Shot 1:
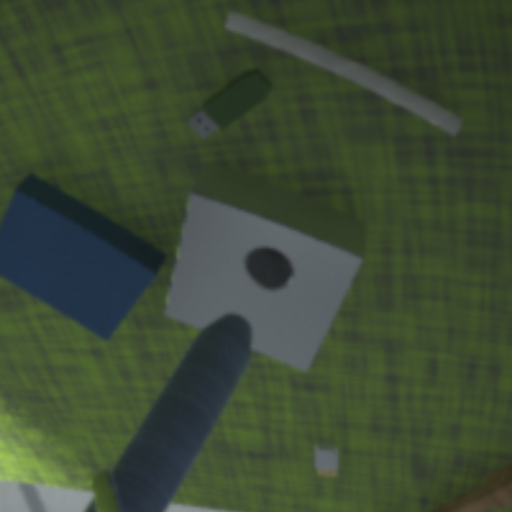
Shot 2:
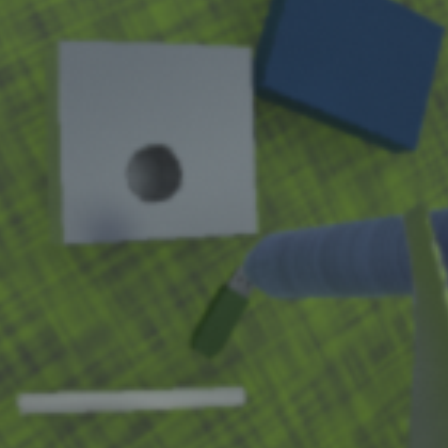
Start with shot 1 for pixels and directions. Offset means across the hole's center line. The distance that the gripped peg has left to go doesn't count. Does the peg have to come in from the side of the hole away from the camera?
No
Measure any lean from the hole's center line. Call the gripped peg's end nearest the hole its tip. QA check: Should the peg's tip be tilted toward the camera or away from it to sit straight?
The tip should be tilted 5° away from the camera.
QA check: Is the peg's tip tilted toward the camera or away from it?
The tip is tilted 5° toward the camera.
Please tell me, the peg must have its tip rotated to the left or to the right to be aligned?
To the left.
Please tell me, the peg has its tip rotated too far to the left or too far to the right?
Too far to the right.
